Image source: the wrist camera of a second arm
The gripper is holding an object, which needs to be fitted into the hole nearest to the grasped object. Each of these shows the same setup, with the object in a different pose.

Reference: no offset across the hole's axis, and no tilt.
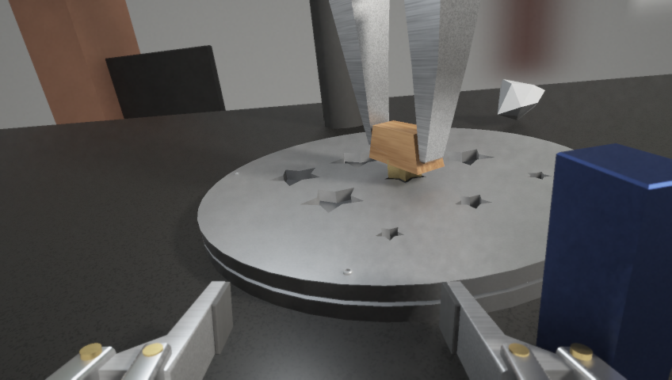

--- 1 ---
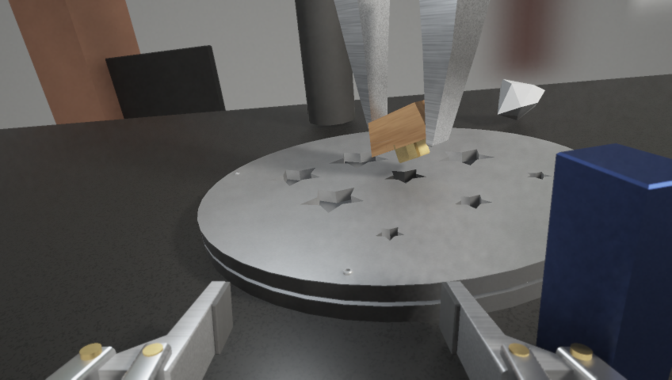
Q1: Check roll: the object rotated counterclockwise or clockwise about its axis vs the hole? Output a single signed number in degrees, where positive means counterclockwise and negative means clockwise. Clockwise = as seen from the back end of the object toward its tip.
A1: 15
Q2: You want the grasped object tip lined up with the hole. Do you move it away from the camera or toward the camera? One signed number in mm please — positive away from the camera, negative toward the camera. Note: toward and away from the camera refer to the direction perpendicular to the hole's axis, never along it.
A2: -6
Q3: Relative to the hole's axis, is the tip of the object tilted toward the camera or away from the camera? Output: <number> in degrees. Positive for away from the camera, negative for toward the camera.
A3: -16
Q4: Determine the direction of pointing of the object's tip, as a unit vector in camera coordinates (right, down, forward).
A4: [0.32, 0.95, 0.05]

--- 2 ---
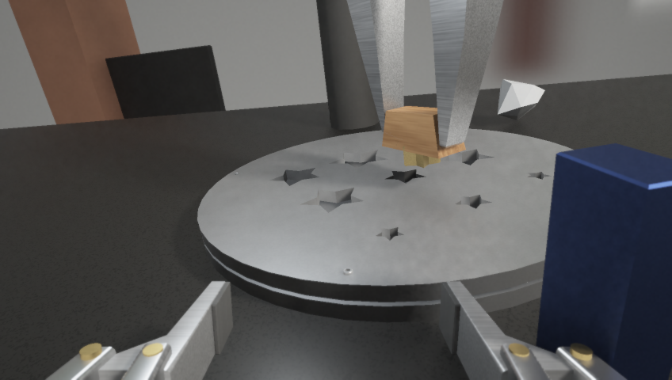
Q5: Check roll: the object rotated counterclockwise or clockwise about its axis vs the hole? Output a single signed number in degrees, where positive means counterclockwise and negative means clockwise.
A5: 2
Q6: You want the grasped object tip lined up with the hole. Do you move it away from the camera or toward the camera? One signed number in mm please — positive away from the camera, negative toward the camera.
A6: 10
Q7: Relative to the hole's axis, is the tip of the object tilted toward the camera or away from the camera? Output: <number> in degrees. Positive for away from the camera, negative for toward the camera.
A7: -1
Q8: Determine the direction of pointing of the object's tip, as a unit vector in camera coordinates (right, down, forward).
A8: [0.13, 0.93, 0.34]

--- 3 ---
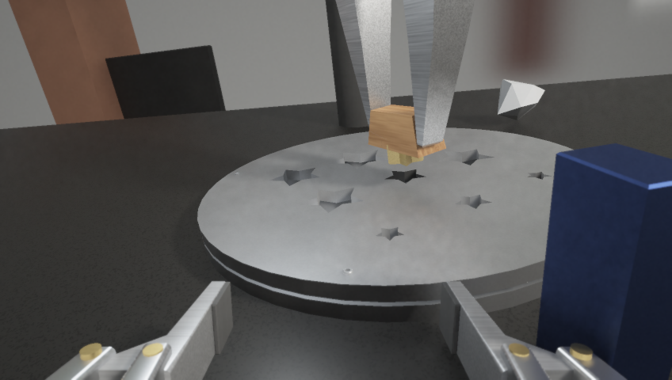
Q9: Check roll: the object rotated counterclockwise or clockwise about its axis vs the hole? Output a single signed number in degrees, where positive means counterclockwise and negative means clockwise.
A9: 0
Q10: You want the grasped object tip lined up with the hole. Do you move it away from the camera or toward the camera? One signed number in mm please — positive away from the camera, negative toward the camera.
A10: 5
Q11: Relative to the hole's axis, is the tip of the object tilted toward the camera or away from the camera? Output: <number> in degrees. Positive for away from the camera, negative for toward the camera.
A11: 0
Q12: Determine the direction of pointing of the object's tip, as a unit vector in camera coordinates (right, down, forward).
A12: [0.16, 0.92, 0.36]

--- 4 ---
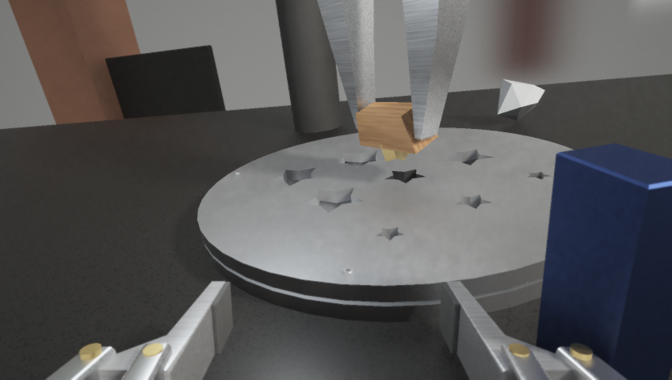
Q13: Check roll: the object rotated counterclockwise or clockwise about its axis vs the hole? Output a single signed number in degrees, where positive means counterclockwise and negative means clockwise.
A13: 7
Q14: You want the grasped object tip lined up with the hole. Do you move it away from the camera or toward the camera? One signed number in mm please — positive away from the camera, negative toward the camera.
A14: -3
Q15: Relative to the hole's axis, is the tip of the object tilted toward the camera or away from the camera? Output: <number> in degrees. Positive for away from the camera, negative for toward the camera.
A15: 10
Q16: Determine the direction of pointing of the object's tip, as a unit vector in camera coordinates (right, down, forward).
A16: [0.36, 0.81, 0.46]

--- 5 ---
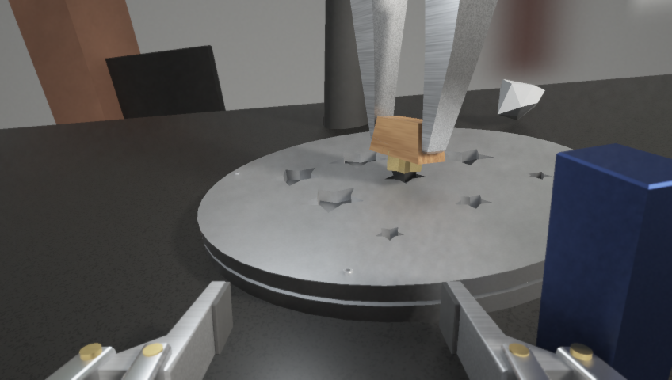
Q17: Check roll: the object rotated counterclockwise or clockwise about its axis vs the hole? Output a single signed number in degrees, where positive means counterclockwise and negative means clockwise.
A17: 0
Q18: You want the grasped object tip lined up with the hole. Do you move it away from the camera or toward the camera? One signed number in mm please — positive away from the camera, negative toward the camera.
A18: 2
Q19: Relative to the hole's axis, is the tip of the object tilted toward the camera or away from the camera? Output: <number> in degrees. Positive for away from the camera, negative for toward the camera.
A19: -6
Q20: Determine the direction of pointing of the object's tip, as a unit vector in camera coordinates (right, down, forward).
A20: [-0.02, 0.96, 0.28]

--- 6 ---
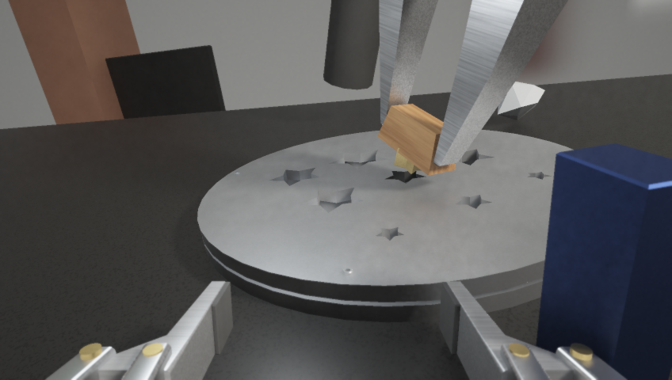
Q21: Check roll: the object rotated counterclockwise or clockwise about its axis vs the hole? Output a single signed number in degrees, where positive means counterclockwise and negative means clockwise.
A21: 0
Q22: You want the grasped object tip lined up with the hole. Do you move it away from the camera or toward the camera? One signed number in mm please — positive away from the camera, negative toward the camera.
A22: 6
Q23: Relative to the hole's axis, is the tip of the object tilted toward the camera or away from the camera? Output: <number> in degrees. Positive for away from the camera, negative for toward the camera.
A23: 10
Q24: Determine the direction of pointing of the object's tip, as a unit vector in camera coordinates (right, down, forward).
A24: [-0.12, 0.83, 0.54]

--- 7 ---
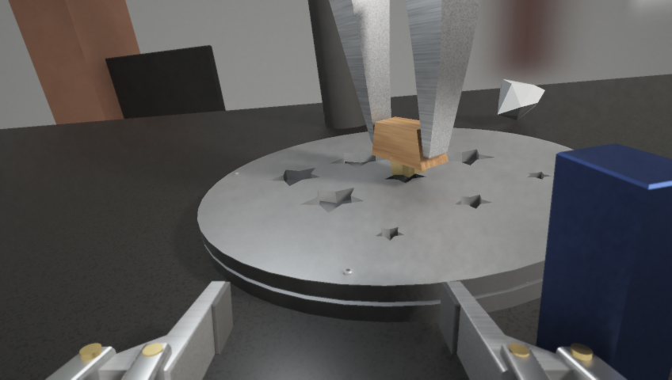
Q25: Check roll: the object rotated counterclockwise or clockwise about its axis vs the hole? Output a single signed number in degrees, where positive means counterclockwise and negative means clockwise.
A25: 0
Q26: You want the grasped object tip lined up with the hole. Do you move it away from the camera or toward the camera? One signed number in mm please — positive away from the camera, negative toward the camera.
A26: 1
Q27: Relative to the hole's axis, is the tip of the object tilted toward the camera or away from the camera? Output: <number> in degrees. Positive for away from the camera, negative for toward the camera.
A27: 0
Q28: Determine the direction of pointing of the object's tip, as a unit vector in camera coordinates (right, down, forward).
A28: [0.13, 0.92, 0.36]
